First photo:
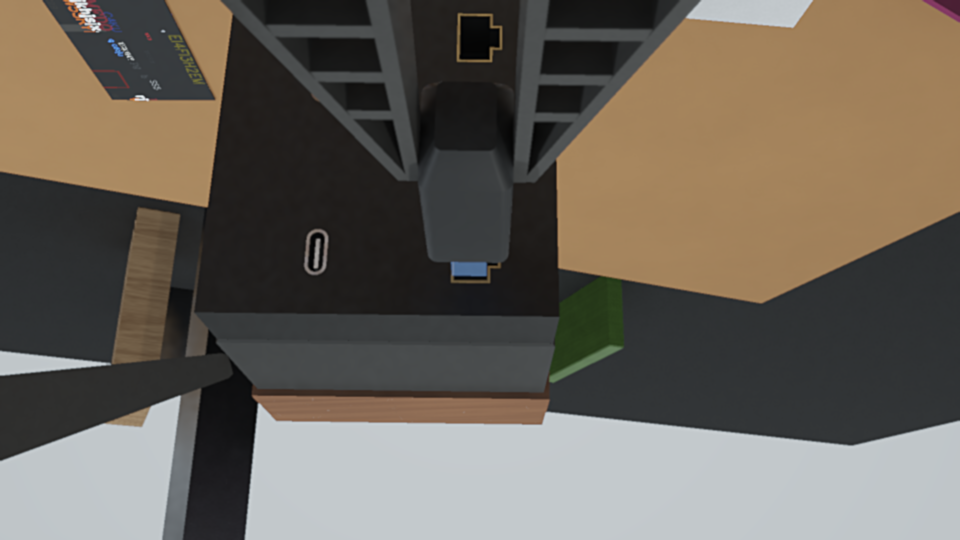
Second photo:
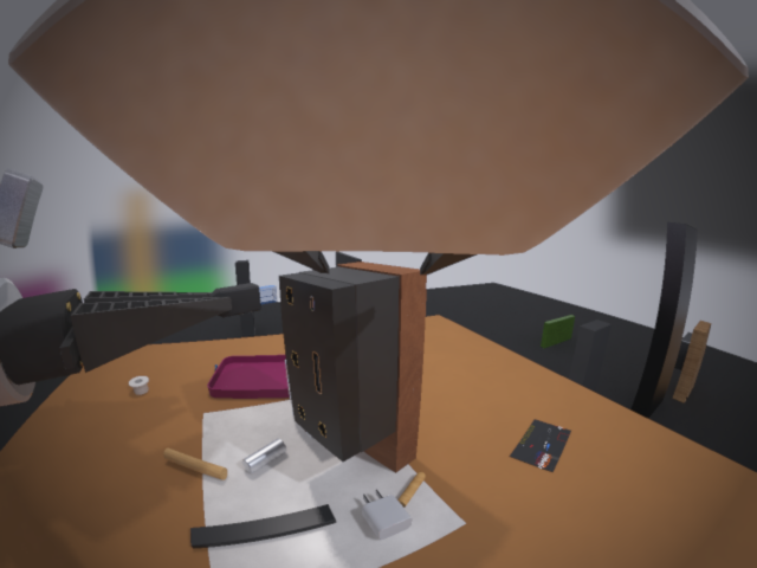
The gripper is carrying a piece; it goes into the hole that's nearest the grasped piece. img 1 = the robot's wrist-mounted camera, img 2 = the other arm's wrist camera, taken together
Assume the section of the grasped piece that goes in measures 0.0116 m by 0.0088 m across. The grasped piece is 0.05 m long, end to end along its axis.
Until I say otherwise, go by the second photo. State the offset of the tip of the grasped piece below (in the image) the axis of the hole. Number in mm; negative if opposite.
-3.9
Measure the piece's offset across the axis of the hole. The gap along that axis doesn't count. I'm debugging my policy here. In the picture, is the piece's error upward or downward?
Upward
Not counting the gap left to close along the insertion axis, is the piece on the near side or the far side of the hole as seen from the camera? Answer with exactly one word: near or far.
near
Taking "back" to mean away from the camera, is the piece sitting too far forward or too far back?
too far forward
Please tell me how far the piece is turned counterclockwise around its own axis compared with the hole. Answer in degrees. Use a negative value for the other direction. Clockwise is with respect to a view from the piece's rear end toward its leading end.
-0.2
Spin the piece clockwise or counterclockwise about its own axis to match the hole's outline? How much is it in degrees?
0.2 deg counterclockwise
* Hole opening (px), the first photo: (471, 253)
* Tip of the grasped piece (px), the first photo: (469, 248)
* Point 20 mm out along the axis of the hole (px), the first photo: (469, 213)
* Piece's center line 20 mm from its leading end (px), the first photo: (468, 204)
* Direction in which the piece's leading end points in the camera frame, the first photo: [0.00, 0.36, 0.93]
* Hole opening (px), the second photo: (289, 295)
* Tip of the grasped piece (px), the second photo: (275, 293)
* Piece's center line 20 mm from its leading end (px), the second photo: (250, 297)
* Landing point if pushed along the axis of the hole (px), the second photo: (289, 290)
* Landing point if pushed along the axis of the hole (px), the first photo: (470, 271)
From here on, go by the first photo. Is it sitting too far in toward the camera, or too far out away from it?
Too far in toward the camera
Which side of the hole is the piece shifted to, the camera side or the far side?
The camera side, 4.0 mm.
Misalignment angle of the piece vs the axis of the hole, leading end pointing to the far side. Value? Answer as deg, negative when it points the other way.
0.0
